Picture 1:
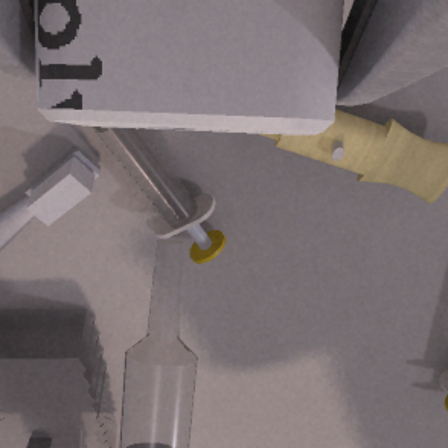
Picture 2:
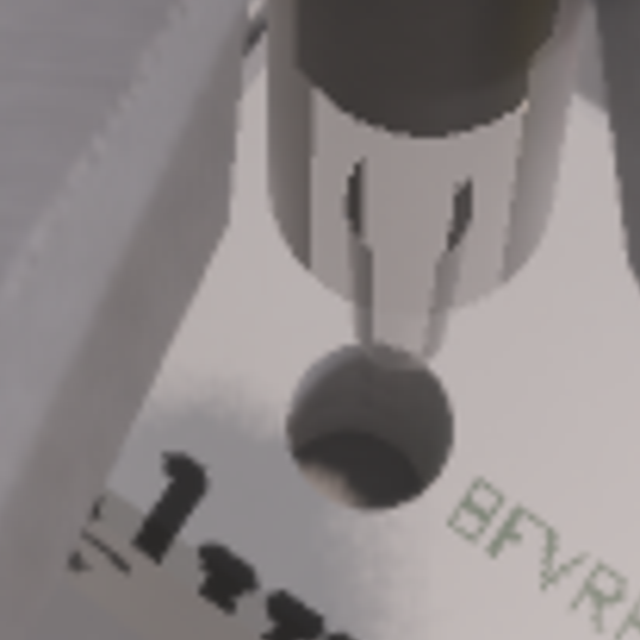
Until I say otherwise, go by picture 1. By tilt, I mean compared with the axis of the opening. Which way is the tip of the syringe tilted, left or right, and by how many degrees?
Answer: Right, 3 degrees
